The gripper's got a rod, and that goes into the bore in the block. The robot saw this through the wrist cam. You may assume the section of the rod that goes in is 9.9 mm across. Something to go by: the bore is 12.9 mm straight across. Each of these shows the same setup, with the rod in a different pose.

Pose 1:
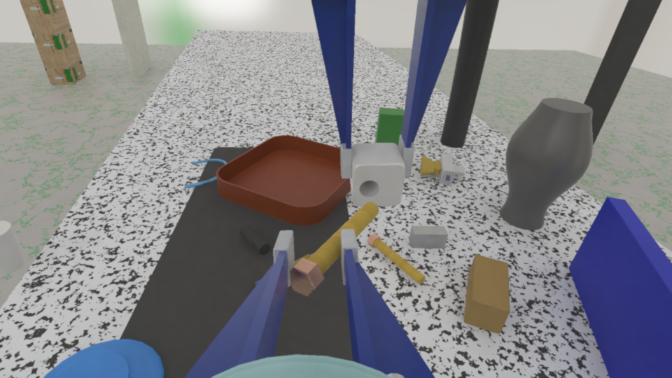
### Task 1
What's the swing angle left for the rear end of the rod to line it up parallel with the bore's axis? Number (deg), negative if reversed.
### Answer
-29

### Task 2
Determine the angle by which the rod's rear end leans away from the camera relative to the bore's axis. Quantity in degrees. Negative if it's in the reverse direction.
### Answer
-15

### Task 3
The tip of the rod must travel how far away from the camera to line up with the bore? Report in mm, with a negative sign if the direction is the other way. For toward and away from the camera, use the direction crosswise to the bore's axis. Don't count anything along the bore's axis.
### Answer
-2.0
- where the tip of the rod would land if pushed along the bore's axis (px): x=369, y=191
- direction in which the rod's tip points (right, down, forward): [0.50, -0.39, 0.78]
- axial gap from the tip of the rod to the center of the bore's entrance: 17.5 mm

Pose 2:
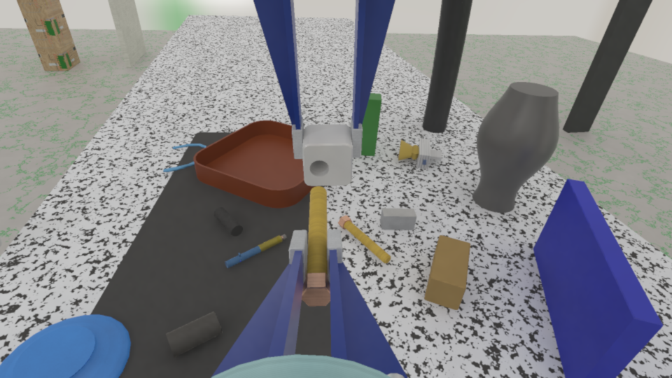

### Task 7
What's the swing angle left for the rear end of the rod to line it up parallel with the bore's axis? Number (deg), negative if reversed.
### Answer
0

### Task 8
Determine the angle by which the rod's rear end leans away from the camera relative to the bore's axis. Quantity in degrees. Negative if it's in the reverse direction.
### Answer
0

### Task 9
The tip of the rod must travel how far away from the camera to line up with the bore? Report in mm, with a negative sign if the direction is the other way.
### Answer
0.4
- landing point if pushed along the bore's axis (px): x=319, y=168
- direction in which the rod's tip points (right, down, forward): [-0.03, -0.61, 0.79]
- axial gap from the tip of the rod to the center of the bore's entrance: 25.4 mm

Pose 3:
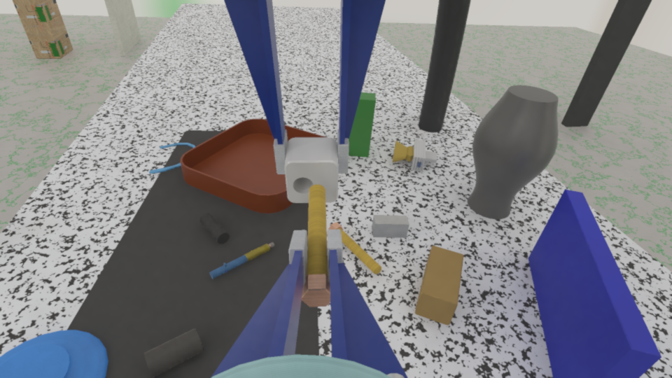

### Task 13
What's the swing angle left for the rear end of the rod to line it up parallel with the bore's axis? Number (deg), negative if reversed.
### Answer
1

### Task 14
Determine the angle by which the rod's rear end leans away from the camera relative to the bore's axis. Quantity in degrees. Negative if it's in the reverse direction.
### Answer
0

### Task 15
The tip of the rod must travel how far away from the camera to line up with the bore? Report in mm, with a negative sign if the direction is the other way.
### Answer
3.6
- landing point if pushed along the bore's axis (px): x=317, y=181
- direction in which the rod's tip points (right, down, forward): [-0.04, -0.63, 0.77]
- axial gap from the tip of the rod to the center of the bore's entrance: 7.6 mm

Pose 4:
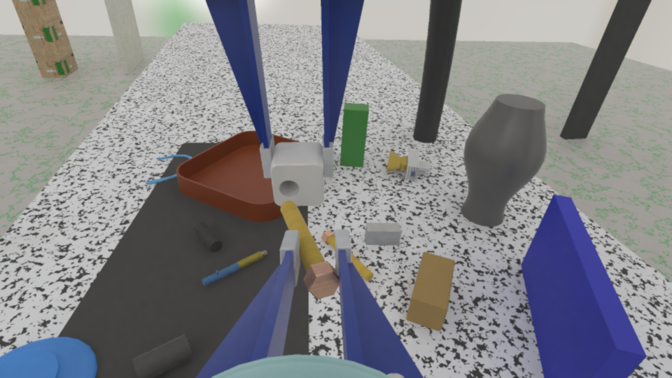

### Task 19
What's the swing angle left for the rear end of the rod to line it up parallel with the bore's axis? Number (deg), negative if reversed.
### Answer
15

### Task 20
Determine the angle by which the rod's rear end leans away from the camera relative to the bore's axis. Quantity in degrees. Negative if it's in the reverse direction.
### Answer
-14

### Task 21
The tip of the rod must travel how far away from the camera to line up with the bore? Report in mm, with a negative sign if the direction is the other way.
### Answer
-3.8
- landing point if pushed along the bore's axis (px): x=289, y=193
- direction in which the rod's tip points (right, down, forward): [-0.33, -0.41, 0.85]
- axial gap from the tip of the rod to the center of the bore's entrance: 13.7 mm

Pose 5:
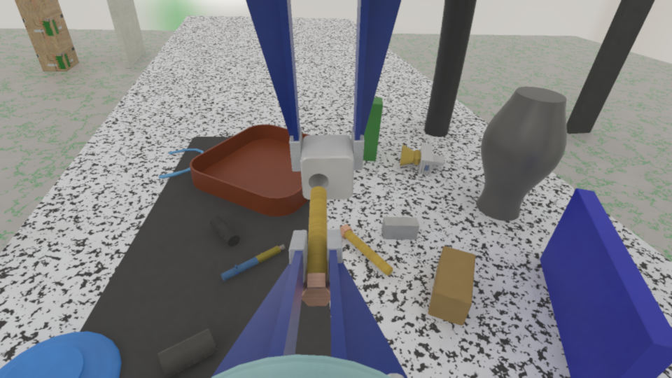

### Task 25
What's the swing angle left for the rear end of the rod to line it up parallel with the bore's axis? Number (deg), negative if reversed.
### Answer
0

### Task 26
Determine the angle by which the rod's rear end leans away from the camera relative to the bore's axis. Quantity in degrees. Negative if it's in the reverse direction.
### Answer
0

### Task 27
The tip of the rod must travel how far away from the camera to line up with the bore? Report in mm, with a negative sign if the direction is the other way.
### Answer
0.0
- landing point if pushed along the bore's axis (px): x=318, y=182
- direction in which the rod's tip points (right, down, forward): [-0.03, -0.61, 0.79]
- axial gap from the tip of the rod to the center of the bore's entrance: 9.7 mm
